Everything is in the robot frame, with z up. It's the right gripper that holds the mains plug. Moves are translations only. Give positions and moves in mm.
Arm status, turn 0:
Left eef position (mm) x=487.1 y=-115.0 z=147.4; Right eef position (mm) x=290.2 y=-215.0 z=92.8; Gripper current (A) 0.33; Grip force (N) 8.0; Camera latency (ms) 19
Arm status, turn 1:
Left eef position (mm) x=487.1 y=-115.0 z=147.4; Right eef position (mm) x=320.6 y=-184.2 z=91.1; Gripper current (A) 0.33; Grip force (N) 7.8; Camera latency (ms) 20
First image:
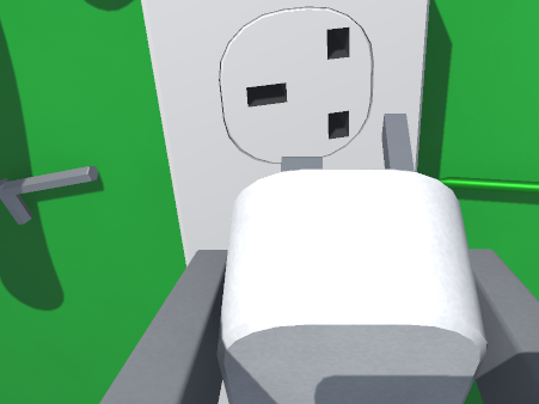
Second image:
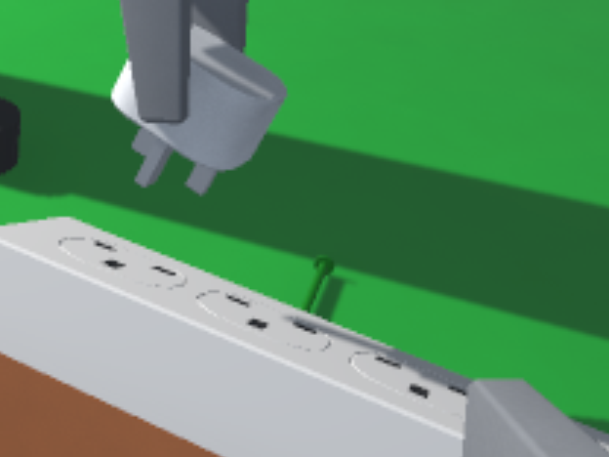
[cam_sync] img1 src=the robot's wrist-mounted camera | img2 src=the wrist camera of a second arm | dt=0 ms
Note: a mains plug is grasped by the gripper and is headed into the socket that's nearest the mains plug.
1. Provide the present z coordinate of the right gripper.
91.1
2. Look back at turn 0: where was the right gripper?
x=290.2 y=-215.0 z=92.8
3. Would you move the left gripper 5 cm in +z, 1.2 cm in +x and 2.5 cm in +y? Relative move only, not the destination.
x=12.0 y=25.0 z=50.0
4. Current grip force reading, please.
7.8 N
